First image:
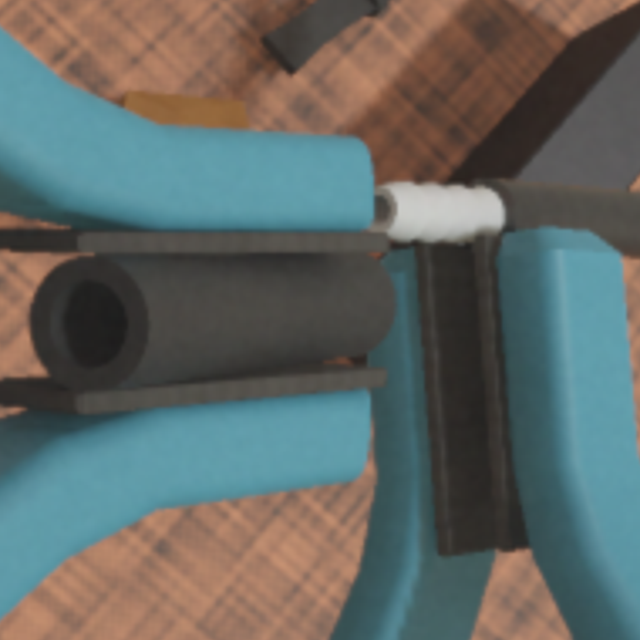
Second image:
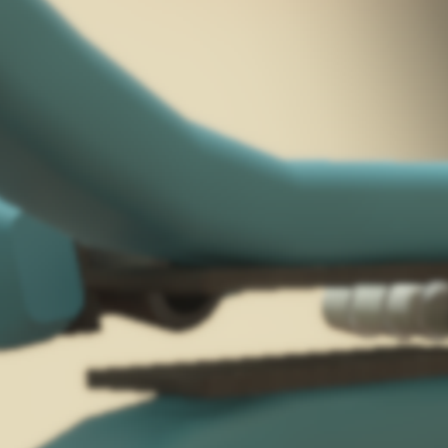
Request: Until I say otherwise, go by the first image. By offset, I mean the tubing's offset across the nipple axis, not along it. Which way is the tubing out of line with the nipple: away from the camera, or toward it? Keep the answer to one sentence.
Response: It is out of line toward the camera.
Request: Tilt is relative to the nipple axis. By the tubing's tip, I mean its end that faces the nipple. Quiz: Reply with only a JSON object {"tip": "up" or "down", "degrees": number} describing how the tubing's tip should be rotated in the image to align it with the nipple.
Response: {"tip": "down", "degrees": 2}
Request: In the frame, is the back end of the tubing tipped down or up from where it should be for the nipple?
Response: down
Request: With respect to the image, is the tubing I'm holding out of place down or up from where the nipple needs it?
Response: down
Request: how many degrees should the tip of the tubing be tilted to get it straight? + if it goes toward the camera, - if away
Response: +11°
